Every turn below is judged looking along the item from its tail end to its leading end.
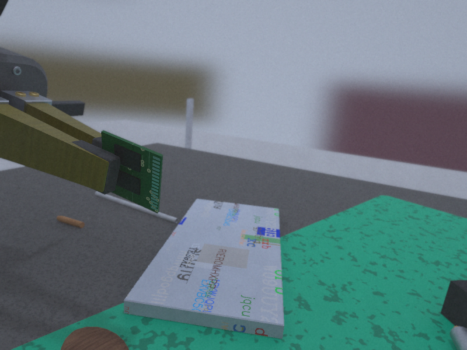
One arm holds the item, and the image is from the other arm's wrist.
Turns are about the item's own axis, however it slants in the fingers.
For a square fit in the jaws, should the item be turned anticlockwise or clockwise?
Anticlockwise
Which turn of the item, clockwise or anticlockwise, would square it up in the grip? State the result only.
Anticlockwise
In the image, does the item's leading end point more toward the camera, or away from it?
Toward
